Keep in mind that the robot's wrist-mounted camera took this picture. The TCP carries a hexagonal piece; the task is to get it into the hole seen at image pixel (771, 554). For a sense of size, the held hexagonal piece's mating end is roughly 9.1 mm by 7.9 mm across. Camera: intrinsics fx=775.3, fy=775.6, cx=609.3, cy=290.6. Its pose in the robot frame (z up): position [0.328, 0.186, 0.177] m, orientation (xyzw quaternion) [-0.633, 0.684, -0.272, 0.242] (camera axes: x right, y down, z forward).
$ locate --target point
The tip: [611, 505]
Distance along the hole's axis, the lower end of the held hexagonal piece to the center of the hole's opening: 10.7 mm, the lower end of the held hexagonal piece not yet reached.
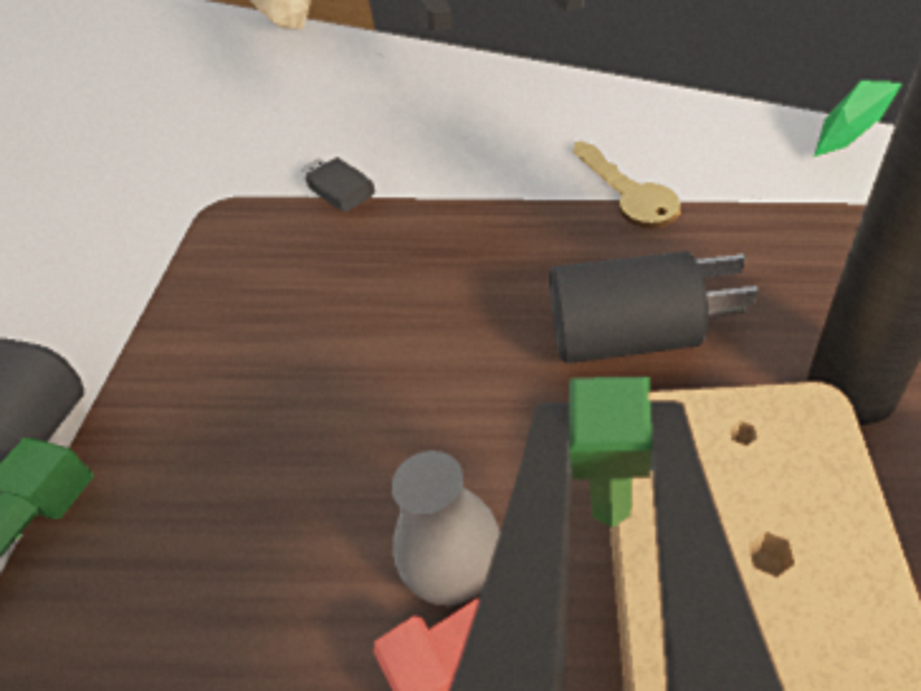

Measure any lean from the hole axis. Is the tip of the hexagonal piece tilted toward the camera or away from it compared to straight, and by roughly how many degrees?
Away from the camera, 7°

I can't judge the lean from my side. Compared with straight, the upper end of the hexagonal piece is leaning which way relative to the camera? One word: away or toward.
toward

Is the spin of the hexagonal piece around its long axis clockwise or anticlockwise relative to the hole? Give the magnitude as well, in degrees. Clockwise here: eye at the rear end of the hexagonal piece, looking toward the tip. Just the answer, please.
Clockwise, 4°

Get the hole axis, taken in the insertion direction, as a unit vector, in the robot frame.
[0.00, 0.00, -1.00]

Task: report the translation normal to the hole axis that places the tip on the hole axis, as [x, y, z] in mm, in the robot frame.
[-7.9, -32.9, 0.0]

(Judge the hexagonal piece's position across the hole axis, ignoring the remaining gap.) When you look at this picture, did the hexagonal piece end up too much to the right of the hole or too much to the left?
left

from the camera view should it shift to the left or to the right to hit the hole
to the right

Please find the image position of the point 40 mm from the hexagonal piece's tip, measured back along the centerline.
[609, 417]

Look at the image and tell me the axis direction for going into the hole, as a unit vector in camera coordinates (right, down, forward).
[-0.01, 0.68, 0.74]

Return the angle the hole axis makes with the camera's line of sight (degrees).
27°

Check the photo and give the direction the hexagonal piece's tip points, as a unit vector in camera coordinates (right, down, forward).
[0.01, 0.58, 0.82]

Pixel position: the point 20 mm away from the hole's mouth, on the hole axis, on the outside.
[789, 508]

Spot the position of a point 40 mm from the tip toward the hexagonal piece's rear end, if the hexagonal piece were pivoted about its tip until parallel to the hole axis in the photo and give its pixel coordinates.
[615, 390]

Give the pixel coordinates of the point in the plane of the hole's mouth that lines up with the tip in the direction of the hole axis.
[610, 529]
